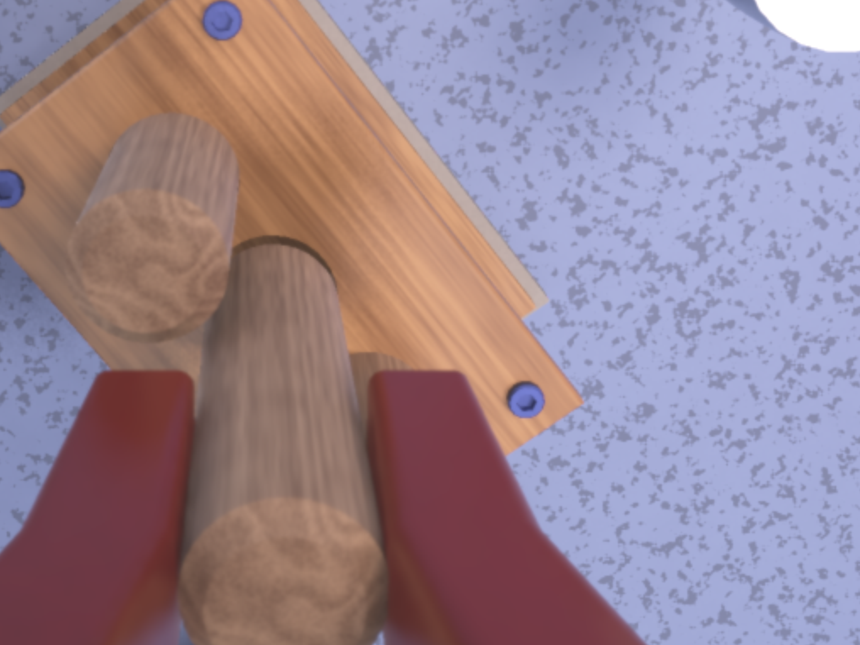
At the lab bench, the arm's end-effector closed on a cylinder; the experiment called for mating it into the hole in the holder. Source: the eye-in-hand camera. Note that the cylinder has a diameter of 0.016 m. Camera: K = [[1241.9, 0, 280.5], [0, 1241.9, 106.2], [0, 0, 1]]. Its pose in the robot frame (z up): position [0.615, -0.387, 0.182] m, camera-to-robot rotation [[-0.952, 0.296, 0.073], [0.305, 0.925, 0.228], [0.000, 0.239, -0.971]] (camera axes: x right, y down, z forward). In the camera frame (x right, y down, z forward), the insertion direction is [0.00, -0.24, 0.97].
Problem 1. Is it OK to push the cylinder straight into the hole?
Yes. It's lined up and straight, so slide it straight in.

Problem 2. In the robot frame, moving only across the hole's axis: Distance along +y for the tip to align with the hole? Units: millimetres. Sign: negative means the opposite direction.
0.0

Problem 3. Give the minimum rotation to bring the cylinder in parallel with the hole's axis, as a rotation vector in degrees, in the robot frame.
[-1, 2, 0]

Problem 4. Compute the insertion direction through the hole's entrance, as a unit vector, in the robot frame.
[0.00, 0.00, -1.00]

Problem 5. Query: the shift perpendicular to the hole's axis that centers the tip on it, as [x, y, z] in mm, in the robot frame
[0.0, 0.0, 0.0]
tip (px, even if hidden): [272, 301]
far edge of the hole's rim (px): [271, 357]
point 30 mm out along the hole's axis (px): [270, 413]
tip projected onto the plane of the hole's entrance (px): [272, 296]
